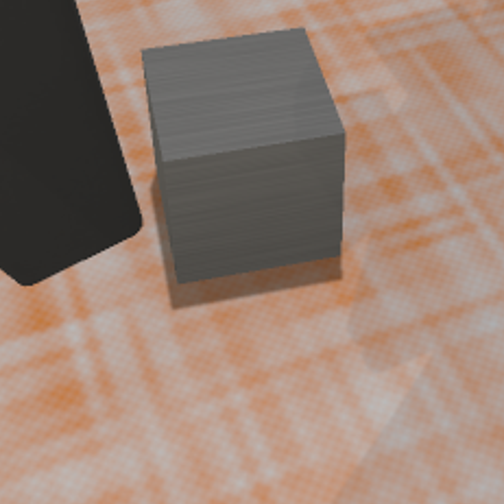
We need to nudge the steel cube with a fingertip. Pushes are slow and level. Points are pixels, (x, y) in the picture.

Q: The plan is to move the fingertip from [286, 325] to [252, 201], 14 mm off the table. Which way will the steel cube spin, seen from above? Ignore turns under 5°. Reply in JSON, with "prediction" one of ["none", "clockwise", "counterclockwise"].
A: {"prediction": "none"}
